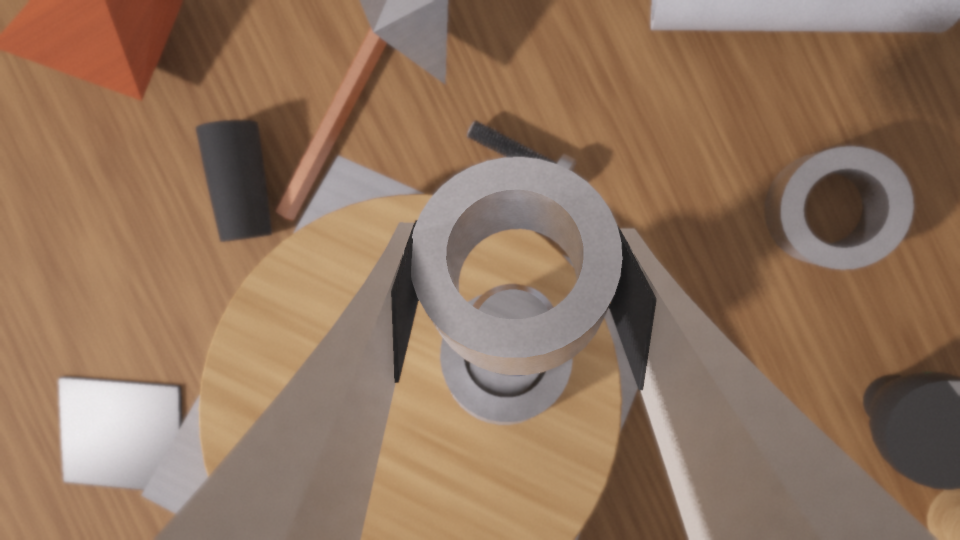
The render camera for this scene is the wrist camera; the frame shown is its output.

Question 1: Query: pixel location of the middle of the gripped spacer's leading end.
(517, 284)
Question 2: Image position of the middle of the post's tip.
(513, 327)
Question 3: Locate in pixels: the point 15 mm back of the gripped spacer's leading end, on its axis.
(515, 262)
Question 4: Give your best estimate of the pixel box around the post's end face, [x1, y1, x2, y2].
[474, 289, 552, 367]
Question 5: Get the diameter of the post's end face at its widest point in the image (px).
79
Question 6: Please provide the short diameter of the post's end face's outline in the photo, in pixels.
77
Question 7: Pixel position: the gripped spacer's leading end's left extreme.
(427, 286)
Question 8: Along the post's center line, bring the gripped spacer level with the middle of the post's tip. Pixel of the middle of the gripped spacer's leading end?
(514, 298)
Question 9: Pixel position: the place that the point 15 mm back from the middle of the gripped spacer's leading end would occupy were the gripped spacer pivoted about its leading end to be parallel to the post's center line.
(521, 265)
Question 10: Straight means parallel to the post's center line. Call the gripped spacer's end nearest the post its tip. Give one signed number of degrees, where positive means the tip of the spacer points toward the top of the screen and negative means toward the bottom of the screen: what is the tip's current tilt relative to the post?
-2
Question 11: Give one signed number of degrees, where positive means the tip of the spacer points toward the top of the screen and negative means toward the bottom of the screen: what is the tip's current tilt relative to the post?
-2
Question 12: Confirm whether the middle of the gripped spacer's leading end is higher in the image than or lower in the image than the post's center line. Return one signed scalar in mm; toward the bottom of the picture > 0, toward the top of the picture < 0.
-7.2
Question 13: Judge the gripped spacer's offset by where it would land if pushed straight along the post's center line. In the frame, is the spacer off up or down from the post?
up
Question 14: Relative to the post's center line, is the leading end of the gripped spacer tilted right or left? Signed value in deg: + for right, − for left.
5
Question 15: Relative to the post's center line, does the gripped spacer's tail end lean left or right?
left
